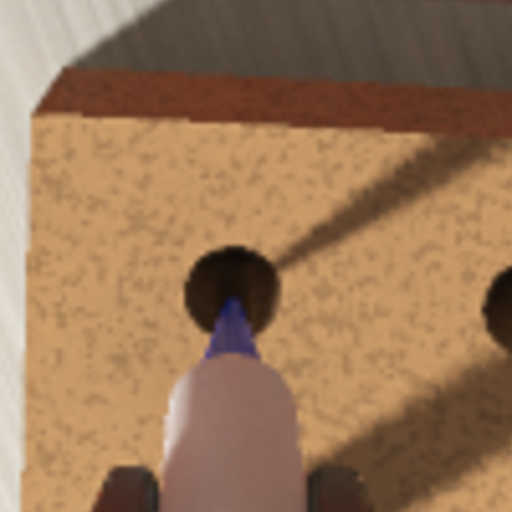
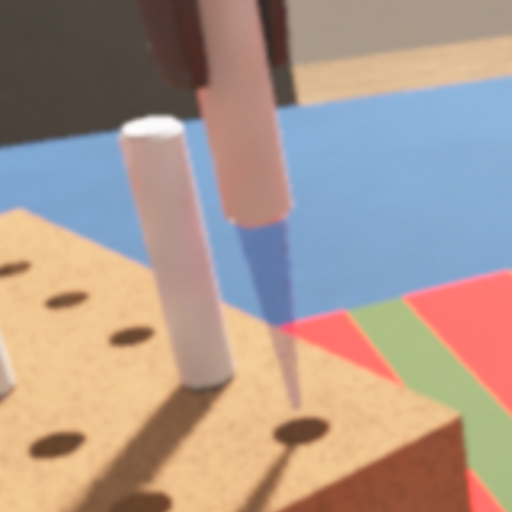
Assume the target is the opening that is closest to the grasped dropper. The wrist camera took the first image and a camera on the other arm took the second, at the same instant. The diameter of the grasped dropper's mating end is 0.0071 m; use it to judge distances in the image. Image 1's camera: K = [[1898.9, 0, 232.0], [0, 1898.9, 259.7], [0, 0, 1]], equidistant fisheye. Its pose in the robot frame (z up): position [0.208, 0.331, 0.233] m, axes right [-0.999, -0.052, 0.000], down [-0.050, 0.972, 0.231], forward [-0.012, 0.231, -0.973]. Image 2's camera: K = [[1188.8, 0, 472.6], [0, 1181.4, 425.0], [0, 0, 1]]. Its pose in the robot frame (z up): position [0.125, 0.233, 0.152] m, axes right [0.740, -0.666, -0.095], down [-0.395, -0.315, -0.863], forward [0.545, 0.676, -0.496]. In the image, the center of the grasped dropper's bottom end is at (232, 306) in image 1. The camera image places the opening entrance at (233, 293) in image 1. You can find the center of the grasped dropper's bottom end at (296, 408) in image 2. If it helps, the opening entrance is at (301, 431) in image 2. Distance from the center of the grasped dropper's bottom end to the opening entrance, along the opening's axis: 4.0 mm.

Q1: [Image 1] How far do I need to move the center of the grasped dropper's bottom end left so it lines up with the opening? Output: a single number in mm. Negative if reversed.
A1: -0.1

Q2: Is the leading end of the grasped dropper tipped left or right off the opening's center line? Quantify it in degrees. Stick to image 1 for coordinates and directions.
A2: 0.0°

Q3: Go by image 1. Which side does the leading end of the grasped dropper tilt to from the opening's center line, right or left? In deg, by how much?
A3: 0.0°
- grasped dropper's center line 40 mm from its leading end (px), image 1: (232, 451)
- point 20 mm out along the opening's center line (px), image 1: (233, 354)
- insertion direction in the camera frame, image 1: [0.00, -0.23, 0.97]
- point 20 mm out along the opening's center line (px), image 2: (278, 313)
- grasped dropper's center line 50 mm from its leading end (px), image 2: (232, 79)
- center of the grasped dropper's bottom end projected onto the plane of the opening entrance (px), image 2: (301, 430)
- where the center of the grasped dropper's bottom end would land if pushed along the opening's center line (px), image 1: (232, 295)

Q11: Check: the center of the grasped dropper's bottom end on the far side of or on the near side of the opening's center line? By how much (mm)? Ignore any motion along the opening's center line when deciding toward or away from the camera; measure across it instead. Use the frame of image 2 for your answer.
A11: far side, 0.2 mm
